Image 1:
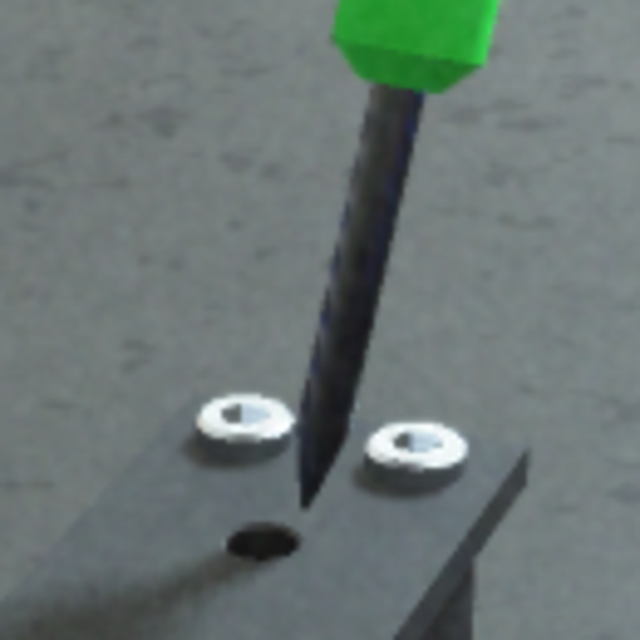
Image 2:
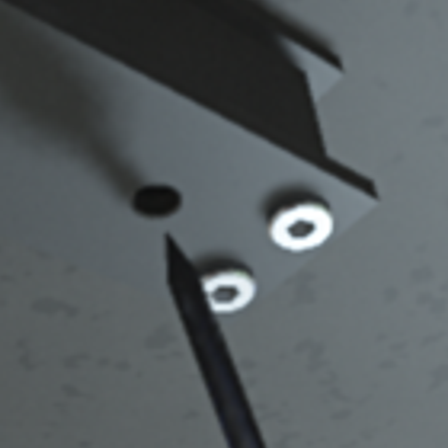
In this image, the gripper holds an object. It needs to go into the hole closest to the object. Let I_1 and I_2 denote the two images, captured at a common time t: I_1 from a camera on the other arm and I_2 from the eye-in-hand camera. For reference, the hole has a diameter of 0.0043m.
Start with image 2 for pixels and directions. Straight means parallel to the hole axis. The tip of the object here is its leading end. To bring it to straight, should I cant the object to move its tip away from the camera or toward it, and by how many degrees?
Tip away from the camera, 18°
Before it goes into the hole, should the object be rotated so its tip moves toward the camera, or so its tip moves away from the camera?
It should be rotated so its tip moves away from the camera.
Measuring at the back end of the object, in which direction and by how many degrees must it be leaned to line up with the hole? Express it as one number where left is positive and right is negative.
+12°
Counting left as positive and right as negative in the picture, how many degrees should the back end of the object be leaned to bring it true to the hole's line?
12°
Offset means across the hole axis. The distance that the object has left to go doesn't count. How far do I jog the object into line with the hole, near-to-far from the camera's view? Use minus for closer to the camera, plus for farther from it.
-2.9 mm
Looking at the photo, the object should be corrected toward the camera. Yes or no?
Yes
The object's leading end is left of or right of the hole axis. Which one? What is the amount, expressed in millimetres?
Right, 0.5 mm
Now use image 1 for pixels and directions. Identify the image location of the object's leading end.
(304, 509)
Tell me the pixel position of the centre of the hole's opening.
(261, 540)
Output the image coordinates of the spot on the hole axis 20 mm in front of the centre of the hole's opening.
(264, 226)
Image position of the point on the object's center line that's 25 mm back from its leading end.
(398, 88)
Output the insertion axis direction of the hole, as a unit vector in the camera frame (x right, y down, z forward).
[0.07, 0.86, 0.51]
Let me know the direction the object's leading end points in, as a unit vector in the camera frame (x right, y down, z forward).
[-0.18, 0.95, 0.25]
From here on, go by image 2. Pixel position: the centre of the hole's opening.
(156, 202)
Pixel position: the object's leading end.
(166, 233)
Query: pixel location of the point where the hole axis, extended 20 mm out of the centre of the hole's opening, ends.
(182, 384)
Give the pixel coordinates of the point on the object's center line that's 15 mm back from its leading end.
(222, 381)
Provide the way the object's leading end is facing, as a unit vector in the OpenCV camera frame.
[-0.37, -0.90, 0.25]
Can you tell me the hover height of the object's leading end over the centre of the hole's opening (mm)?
1.3 mm
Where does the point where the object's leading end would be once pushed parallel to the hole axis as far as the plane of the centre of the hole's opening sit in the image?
(164, 222)
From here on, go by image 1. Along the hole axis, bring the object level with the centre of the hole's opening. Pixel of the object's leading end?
(304, 528)
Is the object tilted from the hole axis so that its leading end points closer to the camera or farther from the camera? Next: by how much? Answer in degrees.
Closer, 18 degrees
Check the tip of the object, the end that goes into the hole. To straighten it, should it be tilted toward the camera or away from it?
Away from it
